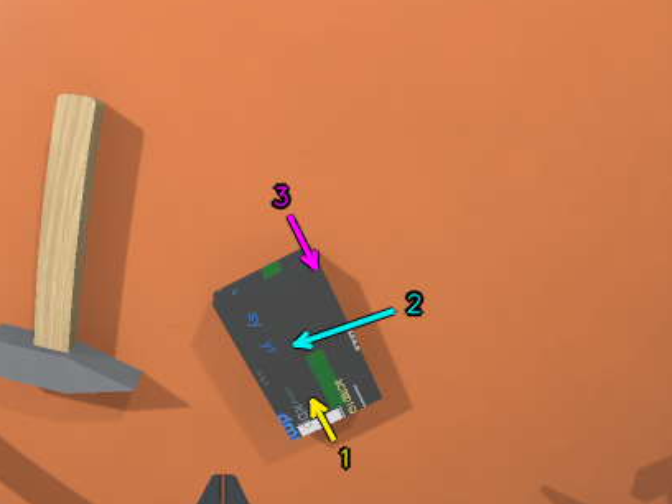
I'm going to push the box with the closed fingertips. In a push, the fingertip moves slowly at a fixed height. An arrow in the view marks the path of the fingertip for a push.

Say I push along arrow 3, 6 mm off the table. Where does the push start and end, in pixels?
From (290, 217) to (314, 266)

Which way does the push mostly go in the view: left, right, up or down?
down

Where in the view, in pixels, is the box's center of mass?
(300, 347)

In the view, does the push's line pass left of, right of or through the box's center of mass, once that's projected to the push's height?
Right of it

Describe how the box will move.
It slides, and turns clockwise by about 5° (seen from above).
